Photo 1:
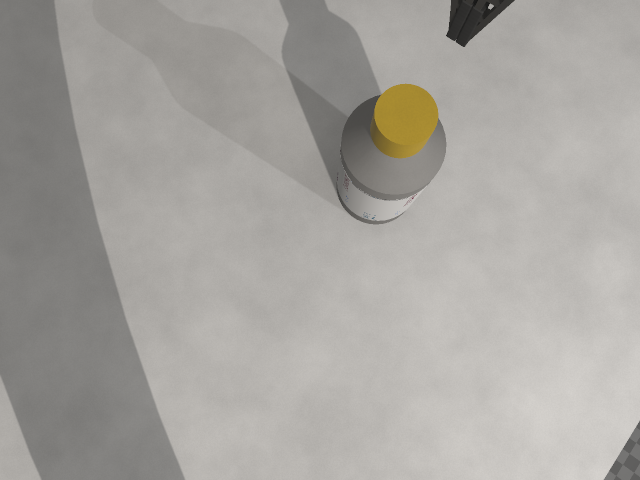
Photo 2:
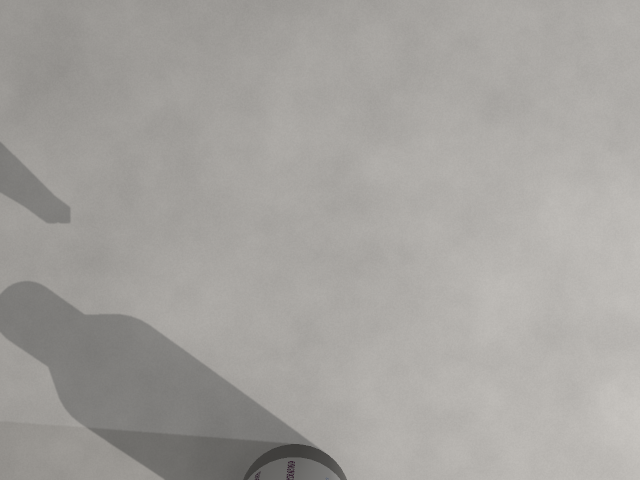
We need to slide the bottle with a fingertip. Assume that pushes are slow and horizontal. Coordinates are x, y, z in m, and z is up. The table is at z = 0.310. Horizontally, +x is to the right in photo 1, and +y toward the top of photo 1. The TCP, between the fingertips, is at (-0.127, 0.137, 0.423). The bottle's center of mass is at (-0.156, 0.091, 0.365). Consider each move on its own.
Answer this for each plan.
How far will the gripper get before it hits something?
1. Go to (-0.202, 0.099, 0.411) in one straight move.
All the way
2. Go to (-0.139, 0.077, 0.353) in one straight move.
About 0.040 m
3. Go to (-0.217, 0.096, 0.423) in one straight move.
All the way
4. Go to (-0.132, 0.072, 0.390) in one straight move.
About 0.040 m
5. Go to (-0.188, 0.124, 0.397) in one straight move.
All the way
